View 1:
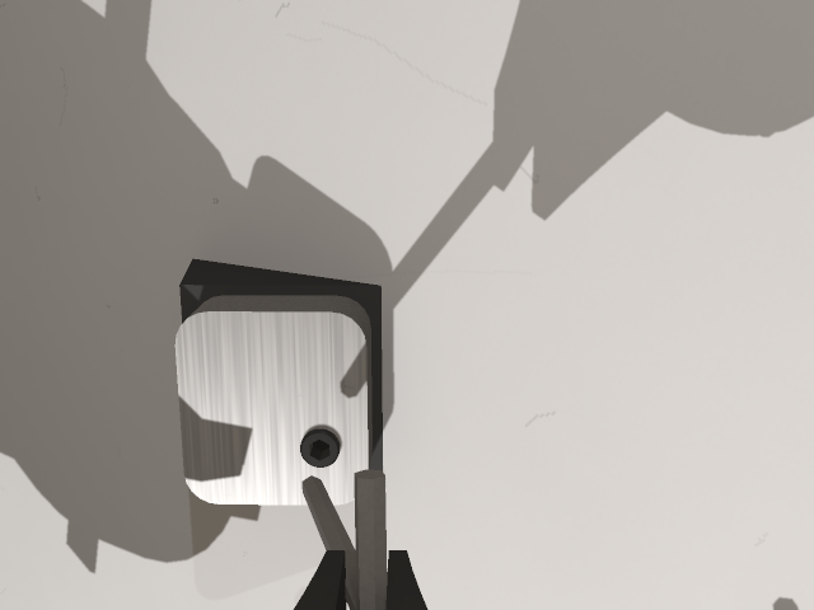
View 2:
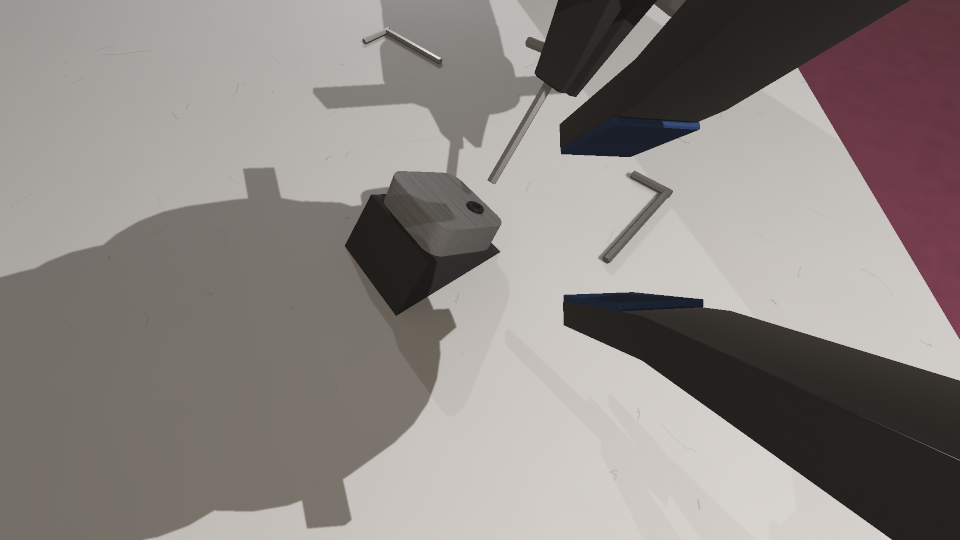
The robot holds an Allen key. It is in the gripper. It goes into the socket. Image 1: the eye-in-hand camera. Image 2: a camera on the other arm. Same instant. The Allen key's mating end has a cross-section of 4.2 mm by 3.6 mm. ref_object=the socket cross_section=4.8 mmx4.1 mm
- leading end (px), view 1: (311, 485)
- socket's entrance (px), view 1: (319, 450)
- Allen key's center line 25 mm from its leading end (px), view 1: (333, 533)
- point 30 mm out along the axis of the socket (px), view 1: (298, 521)
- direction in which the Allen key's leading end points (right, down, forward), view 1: [-0.24, -0.12, 0.96]
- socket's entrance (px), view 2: (476, 205)
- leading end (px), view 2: (491, 182)
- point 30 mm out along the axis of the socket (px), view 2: (506, 144)
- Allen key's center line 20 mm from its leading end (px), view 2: (516, 139)
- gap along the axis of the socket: 13 mm
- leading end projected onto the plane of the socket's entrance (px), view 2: (478, 207)
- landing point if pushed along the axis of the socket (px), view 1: (319, 457)
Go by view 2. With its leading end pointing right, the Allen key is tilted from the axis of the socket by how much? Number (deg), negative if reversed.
-4
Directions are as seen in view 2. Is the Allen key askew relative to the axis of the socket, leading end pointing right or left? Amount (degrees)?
4 degrees left
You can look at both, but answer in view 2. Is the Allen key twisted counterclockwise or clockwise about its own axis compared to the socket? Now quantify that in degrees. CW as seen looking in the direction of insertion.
0 degrees
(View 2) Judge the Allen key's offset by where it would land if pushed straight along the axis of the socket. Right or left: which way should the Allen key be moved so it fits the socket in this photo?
left
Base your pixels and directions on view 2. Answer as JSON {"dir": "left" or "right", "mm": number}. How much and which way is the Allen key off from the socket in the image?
{"dir": "right", "mm": 1}
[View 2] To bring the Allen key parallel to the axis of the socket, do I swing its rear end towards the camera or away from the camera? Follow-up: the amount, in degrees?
17 degrees towards
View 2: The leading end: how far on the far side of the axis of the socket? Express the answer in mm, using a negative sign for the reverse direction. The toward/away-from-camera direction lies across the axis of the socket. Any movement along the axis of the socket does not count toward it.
-1
